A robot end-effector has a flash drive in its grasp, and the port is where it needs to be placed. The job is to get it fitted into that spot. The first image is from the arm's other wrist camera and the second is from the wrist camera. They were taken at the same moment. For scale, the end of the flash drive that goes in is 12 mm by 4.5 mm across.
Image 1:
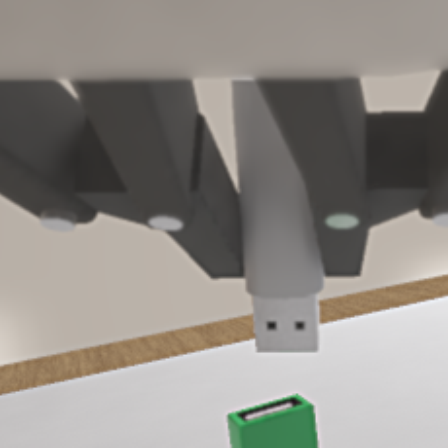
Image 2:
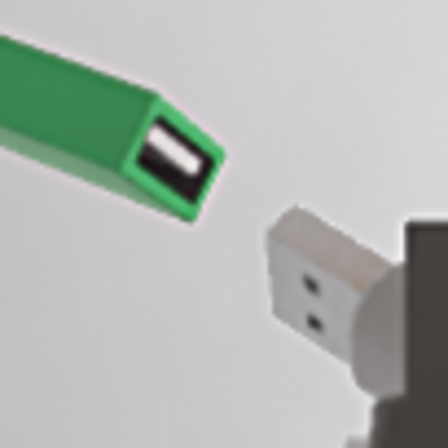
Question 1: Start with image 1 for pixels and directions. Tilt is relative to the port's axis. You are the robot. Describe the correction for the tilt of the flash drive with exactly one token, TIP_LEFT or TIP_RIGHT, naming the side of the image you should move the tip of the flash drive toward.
TIP_RIGHT
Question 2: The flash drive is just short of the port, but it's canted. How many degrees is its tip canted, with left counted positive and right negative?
+2.9°
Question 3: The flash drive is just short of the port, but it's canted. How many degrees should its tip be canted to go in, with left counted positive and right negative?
-2.9°
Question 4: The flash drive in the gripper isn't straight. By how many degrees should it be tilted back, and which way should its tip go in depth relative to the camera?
8.8°, tip toward the camera
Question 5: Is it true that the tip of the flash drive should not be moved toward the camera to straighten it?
No
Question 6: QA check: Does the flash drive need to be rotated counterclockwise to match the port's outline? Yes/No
Yes
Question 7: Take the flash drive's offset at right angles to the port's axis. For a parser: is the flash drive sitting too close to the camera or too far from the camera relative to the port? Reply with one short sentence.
It is too close to the camera.
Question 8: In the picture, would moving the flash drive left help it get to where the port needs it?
Yes
